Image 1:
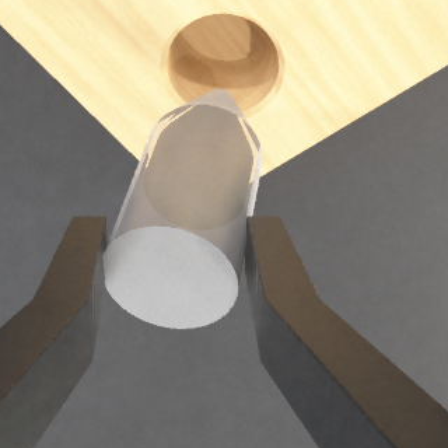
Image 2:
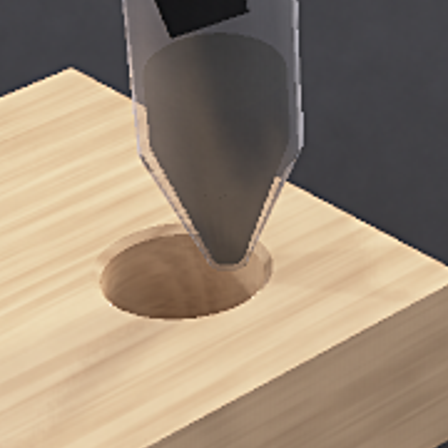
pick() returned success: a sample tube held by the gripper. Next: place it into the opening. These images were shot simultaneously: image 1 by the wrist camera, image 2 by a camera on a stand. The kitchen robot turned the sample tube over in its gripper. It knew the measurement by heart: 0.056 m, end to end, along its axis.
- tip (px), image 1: [220, 100]
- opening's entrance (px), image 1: [222, 69]
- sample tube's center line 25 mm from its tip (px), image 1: [200, 169]
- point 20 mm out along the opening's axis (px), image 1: [217, 122]
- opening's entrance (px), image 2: [182, 269]
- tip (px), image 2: [228, 259]
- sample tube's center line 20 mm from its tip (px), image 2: [220, 142]
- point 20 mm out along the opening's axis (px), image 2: [172, 145]
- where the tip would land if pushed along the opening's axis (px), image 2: [228, 267]
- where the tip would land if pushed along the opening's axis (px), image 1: [220, 97]
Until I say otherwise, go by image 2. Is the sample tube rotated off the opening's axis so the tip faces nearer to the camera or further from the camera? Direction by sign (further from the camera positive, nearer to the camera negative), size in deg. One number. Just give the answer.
6
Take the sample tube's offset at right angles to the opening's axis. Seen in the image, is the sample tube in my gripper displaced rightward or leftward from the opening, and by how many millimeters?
Rightward, 7 mm
